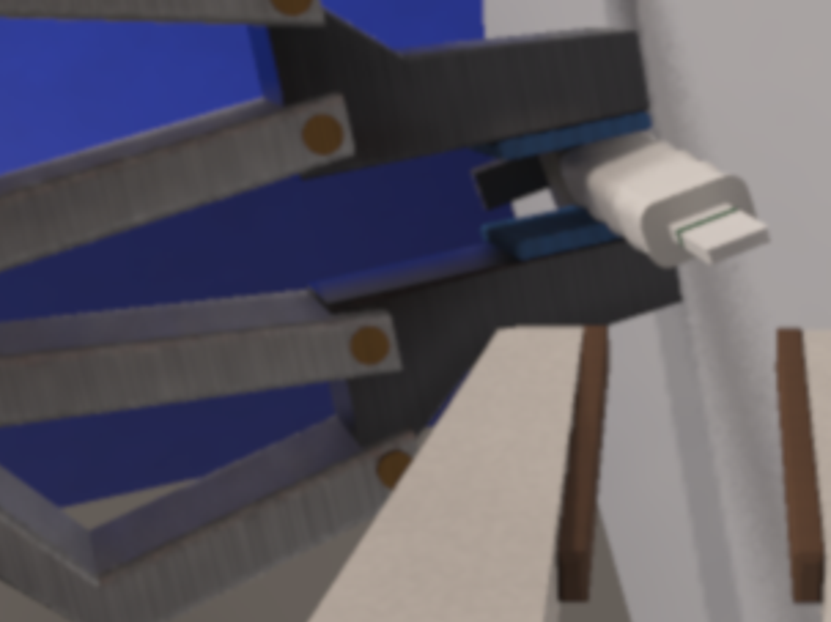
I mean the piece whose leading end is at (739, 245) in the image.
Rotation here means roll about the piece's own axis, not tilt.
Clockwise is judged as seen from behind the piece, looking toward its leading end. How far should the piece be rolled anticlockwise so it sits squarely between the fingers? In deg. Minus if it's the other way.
9
